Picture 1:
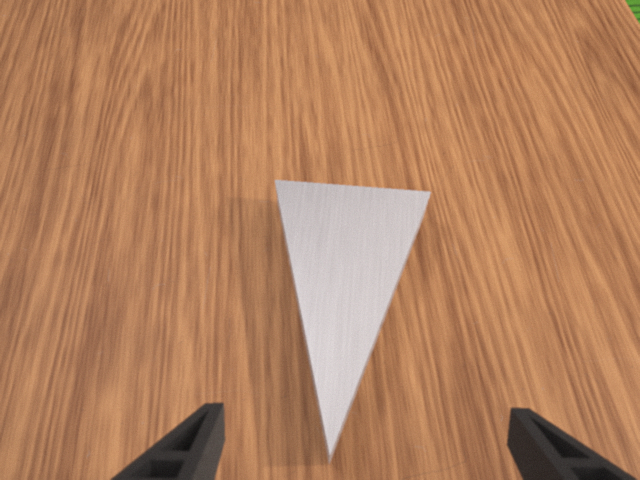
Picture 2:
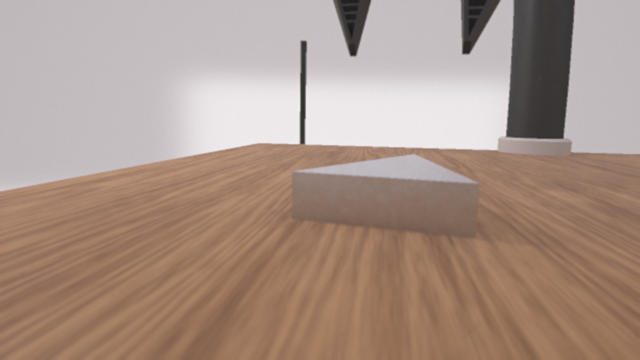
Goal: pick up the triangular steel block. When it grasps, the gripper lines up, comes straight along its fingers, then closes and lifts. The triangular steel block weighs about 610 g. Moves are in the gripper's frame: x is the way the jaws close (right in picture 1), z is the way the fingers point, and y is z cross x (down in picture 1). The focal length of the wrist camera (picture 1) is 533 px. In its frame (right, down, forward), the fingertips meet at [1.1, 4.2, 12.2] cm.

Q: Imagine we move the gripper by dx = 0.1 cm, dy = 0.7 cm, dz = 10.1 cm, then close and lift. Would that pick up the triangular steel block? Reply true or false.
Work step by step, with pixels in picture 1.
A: Open fingertips: [273, 299] and [429, 301]
Their height above the table: 0.8 cm
Way in: clear.
The fingers overlap it by 2.1 cm from their tips.
Width at the pads: 4.0 cm
Once gripped, the pads press on it about 15° from head-on.
Weight: about 610 g
Center of mass: [345, 270]
The pads can hold that.
Answer: true

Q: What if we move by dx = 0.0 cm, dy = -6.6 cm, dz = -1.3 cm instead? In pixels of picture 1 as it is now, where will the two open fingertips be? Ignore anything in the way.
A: [199, 128] and [569, 132]

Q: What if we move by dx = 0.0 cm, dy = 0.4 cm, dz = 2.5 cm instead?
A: [241, 382] and [477, 386]

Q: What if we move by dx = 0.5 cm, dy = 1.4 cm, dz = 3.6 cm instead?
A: [264, 397] and [480, 400]
